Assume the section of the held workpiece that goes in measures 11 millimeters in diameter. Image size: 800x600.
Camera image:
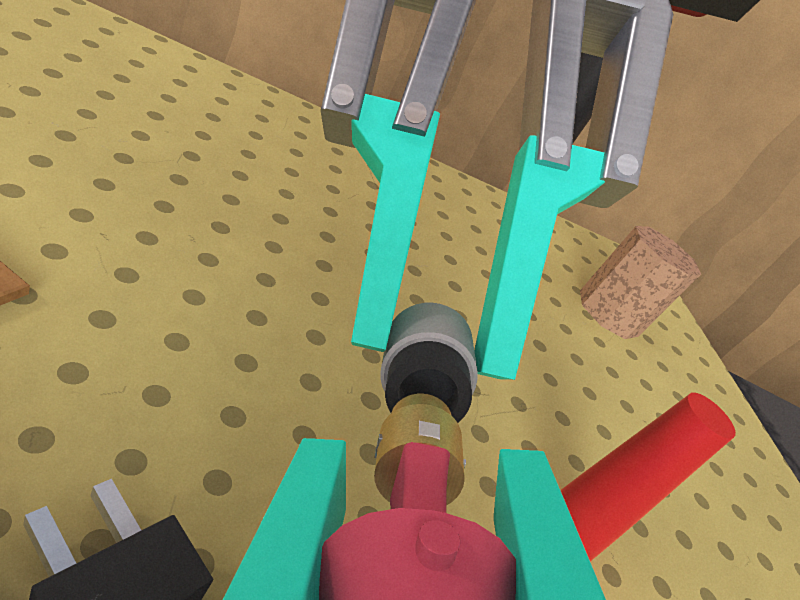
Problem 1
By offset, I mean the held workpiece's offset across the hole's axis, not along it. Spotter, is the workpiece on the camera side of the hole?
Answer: No
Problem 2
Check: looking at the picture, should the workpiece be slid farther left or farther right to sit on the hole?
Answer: Farther right
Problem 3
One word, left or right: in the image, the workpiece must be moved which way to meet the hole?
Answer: right
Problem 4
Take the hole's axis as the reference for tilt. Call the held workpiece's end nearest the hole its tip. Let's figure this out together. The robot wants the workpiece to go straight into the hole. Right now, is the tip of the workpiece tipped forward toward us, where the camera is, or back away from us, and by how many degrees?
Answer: Forward toward us, 5 degrees.
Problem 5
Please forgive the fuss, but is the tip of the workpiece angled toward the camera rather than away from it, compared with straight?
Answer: Yes
